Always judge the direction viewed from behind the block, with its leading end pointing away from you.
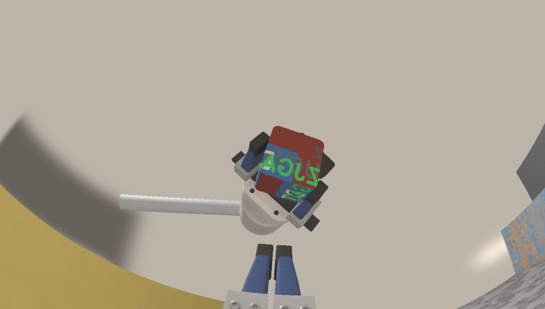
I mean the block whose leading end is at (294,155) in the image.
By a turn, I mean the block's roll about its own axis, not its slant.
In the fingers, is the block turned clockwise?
yes
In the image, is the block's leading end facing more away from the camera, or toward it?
toward
